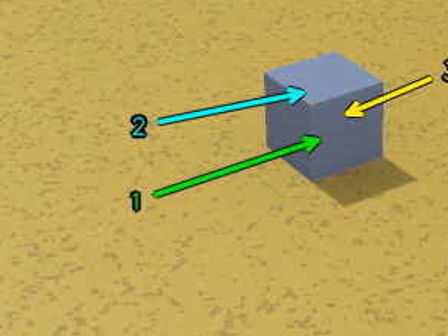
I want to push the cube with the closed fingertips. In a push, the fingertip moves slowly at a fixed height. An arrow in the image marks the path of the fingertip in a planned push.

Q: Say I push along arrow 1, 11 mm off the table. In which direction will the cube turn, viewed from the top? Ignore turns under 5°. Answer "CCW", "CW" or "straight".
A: CCW
